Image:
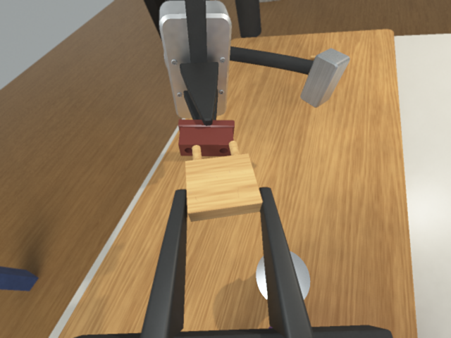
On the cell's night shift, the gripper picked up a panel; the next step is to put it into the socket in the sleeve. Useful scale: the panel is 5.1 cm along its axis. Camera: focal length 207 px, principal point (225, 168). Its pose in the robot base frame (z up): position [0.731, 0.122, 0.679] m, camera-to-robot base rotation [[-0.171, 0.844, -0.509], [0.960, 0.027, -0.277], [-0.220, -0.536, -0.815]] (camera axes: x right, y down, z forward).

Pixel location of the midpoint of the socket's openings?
(206, 150)
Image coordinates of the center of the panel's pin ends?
(214, 145)
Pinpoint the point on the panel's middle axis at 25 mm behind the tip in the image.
(219, 174)
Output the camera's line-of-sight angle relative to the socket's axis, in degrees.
52
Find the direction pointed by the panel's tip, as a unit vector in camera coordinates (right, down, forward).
[-0.15, -0.79, 0.60]
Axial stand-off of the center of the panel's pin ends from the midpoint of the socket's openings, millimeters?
2.0 mm
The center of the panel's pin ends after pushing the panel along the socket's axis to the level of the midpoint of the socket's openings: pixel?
(214, 143)
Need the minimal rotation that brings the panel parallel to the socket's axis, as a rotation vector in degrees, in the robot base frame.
[-1, 3, -8]
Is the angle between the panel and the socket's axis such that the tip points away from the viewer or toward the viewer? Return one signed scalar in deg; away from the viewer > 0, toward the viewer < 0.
+5
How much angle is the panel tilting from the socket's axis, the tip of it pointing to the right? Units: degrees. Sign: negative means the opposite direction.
-7
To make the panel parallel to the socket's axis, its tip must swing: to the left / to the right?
right
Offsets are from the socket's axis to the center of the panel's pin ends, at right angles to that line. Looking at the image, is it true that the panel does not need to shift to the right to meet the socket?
Yes
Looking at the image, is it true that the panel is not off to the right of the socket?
No
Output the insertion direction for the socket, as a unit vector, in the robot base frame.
[-0.98, -0.20, 0.02]
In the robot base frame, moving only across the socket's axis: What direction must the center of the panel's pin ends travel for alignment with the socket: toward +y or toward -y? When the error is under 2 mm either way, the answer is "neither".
-y
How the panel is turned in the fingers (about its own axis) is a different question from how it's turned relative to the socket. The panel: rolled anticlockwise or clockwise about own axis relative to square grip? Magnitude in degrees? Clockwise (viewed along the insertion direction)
0 degrees
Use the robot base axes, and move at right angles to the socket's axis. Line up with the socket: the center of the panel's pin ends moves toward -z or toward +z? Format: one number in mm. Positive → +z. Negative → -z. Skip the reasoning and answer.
-6.9
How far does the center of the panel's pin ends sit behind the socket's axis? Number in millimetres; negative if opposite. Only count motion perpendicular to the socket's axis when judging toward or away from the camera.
-8.9
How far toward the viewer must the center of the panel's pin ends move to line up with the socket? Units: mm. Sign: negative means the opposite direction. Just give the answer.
-8.9
